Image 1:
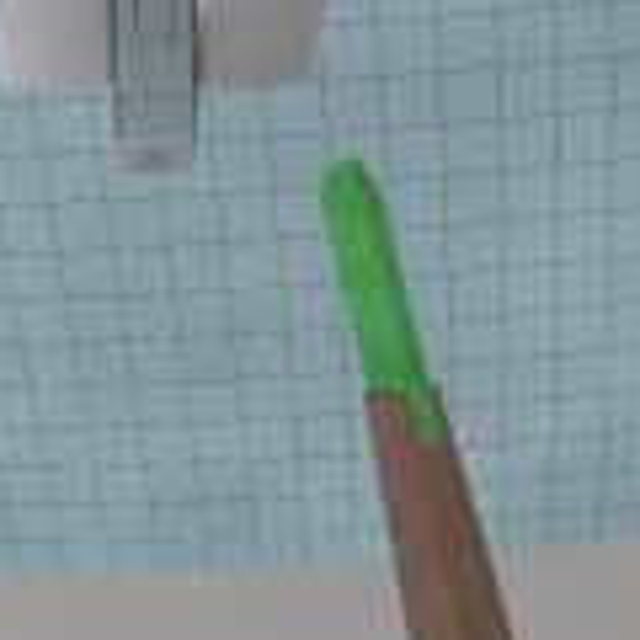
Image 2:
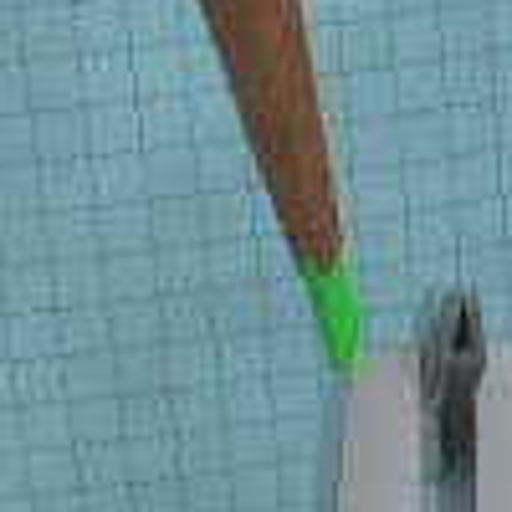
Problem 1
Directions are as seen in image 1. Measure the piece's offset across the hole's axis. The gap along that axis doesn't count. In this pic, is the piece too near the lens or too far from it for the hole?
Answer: Too near

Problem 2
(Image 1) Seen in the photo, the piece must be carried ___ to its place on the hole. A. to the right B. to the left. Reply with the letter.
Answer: B

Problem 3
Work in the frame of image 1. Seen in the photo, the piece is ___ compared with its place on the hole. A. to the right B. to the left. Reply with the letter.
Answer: A

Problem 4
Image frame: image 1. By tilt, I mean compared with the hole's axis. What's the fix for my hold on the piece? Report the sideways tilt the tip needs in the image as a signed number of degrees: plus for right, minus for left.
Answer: 13°

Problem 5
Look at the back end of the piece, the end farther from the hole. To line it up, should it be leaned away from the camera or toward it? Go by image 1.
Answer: Toward it

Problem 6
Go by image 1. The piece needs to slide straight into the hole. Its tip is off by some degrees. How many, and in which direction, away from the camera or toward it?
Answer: 13 degrees, toward the camera.

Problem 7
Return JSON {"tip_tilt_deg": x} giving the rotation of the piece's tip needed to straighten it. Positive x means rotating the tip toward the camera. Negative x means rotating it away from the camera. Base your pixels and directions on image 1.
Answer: {"tip_tilt_deg": -13}
